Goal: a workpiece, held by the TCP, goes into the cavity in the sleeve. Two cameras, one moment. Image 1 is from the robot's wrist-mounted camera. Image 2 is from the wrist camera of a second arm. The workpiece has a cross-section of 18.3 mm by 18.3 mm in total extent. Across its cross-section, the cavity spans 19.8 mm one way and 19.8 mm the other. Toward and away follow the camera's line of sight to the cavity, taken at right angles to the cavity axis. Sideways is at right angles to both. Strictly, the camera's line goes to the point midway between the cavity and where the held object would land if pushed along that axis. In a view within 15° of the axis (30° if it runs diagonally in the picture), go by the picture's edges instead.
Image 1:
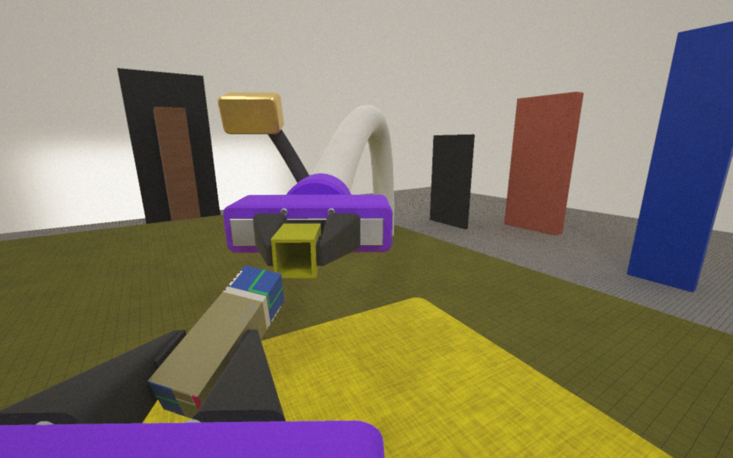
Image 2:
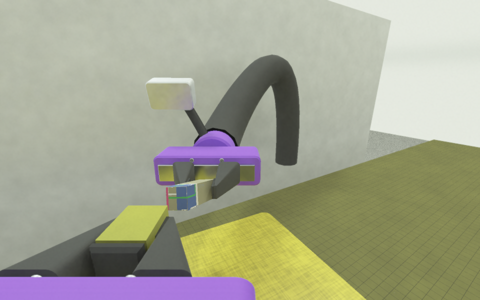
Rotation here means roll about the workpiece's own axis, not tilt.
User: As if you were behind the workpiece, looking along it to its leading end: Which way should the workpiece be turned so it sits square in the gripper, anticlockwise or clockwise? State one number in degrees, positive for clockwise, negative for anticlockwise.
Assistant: -4
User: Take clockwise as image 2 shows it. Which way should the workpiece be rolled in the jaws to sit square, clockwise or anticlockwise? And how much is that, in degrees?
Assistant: 4° clockwise
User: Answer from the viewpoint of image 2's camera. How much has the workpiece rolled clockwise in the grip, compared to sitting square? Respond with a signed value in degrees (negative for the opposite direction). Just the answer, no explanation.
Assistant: -4
